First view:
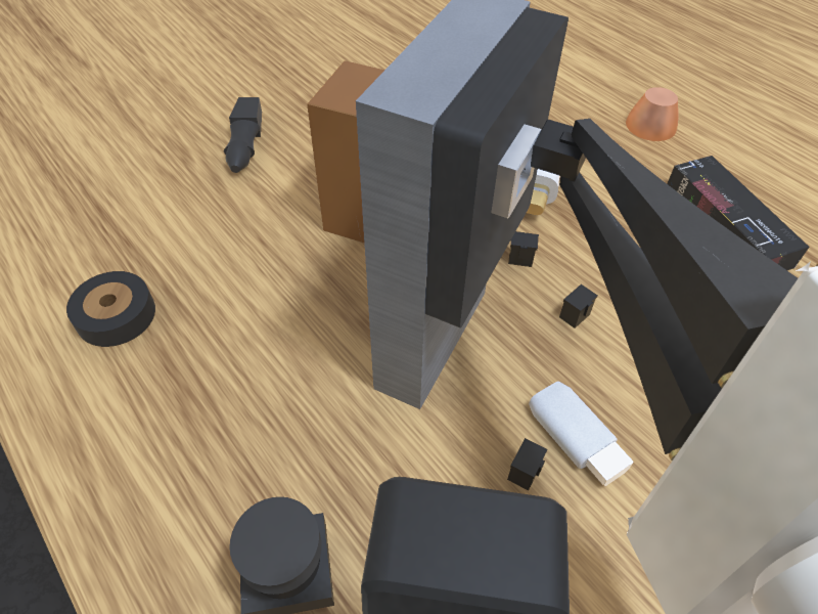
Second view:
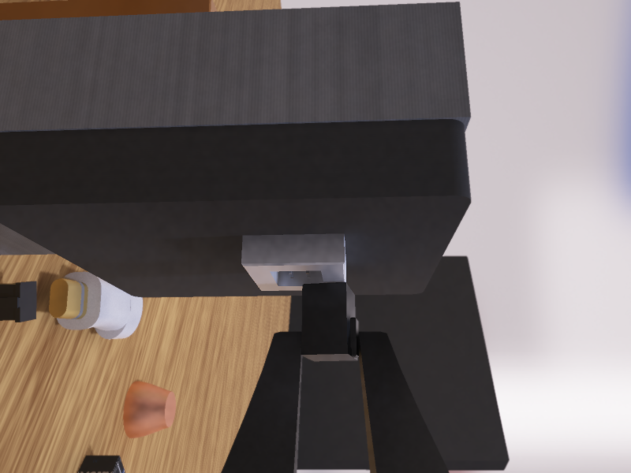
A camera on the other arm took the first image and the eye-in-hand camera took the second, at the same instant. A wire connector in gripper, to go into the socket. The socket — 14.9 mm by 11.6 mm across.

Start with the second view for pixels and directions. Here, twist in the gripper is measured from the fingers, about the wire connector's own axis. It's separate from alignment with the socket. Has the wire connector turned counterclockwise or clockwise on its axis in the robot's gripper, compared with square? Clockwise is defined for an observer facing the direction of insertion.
counterclockwise

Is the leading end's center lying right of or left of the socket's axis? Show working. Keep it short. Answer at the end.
Leading end at (329, 288), socket at (298, 278)
Gap along the axis ≈ 0.1 mm
Pushed straight in, it lands at (329, 288)
Its miss has a component of 31.2 px right
Scale that way ≈ 4.06 px/mm
Offset = 31.2 / 4.06 = 7.7 mm
Answer: right

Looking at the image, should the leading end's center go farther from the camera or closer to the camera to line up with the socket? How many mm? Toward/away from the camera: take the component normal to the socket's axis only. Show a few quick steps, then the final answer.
The second view: leading end at (329, 288), socket at (298, 278)
The first view: leading end at (538, 142), socket at (525, 174)
Let g be the gap along the axis, d the offset away from the second view's camera, and s the offset to the right in the second view
s ≈ 7.7 mm
In the second view it looks 2.5 mm out along the axis: 0.97 g + 0.24 d - 0.01 s = 2.5
In the first view it looks -12.1 mm across the axis (down is positive): -0.58 d - 0.81 s = -12.1
Solving: g = 0.2 mm, d = 10.1 mm
Answer: closer, 10.1 mm

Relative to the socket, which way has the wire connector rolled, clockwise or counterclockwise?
counterclockwise
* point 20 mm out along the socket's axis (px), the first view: (578, 191)
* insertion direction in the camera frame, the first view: [-0.89, -0.35, 0.27]
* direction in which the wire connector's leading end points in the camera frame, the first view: [-0.89, -0.35, 0.27]
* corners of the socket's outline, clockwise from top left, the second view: (269, 271), (320, 270), (324, 285), (278, 286)
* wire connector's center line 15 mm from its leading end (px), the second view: (329, 348)
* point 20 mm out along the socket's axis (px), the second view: (297, 365)
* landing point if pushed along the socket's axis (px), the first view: (538, 142)
